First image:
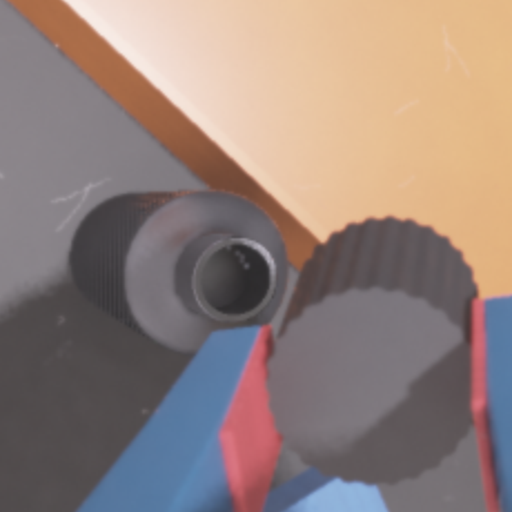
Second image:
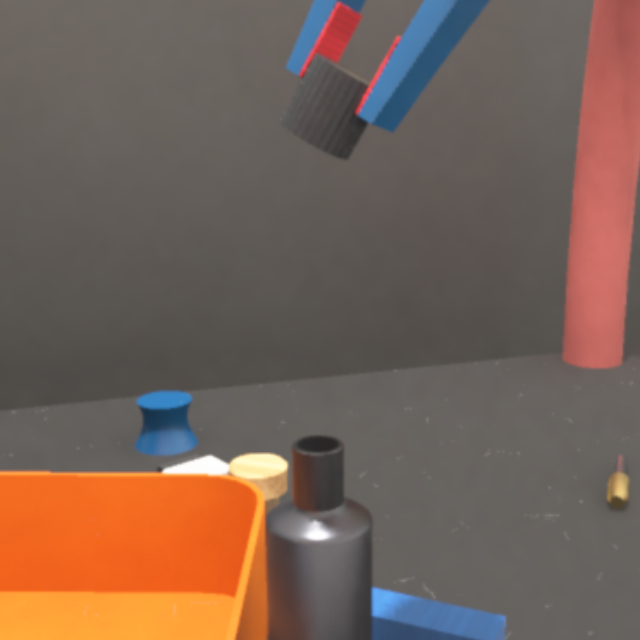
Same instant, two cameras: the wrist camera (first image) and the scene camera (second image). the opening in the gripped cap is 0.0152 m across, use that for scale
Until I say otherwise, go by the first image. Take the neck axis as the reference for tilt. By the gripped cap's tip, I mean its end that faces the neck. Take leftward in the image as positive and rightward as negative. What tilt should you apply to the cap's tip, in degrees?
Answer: 22°
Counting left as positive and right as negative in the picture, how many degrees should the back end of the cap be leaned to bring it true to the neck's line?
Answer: -22°
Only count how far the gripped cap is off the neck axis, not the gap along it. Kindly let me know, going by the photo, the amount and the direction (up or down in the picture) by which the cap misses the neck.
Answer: Up, 2 mm
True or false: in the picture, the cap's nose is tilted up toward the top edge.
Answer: True
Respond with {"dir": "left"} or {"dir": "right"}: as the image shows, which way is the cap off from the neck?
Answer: {"dir": "left"}
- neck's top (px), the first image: [236, 279]
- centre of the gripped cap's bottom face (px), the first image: [387, 303]
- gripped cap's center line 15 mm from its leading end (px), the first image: [376, 367]
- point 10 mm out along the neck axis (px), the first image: [250, 282]
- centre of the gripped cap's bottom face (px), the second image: [314, 140]
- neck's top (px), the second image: [317, 444]
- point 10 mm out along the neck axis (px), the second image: [317, 409]
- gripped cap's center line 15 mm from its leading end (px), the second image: [342, 87]
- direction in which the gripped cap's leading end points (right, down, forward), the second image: [-0.48, 0.84, 0.25]
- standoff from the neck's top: 83 mm
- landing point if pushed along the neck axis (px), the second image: [317, 448]
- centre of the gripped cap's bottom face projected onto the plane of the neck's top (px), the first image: [220, 266]
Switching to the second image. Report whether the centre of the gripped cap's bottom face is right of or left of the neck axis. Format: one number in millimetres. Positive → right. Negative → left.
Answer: 0
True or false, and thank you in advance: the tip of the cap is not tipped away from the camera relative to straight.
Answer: False
